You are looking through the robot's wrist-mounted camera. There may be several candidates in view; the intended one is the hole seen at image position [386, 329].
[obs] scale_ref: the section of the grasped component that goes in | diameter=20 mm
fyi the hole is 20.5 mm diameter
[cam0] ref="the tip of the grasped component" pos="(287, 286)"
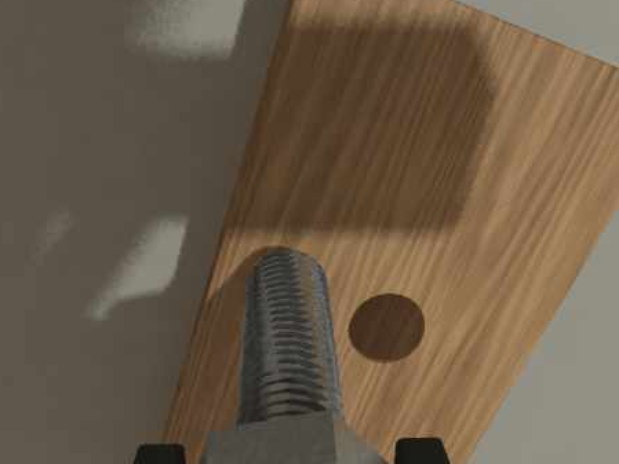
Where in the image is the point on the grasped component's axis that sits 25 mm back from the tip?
(288, 337)
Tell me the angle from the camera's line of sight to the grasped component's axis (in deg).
26
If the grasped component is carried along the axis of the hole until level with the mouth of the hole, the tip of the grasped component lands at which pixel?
(286, 272)
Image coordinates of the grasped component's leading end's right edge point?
(323, 279)
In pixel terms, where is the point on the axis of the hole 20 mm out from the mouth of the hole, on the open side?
(397, 364)
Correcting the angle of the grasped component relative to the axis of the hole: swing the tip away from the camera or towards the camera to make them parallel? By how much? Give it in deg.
4° away
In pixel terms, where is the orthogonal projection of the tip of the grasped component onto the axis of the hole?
(391, 344)
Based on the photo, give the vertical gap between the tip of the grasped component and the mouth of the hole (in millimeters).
8.9
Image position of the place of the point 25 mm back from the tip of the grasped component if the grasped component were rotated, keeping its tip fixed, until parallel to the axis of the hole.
(288, 330)
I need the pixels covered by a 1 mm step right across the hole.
3.8
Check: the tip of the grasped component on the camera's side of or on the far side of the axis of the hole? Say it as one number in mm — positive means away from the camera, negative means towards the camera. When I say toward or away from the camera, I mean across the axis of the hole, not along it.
-21.0
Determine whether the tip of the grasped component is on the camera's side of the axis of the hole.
yes
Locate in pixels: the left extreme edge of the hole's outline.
(348, 336)
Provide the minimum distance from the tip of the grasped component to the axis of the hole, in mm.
31.1
